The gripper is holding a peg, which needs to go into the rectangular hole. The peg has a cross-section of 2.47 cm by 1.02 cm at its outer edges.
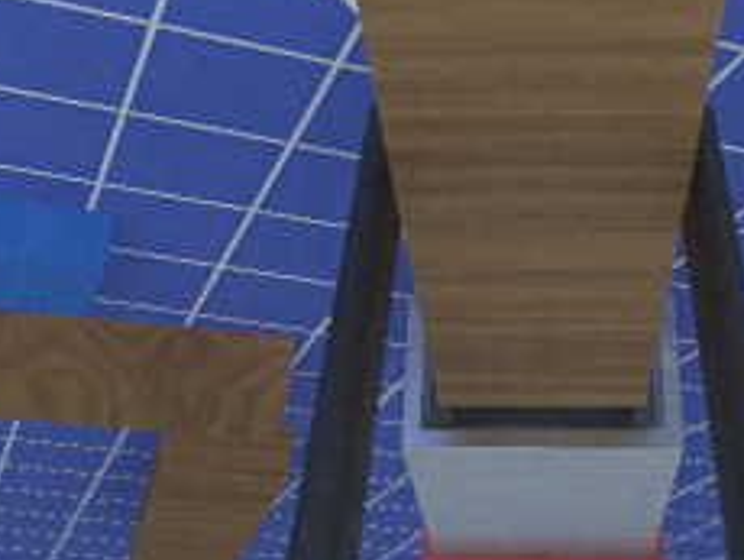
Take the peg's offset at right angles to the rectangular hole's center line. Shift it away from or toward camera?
Away

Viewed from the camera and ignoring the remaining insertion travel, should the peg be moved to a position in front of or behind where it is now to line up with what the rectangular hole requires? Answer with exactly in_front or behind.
behind
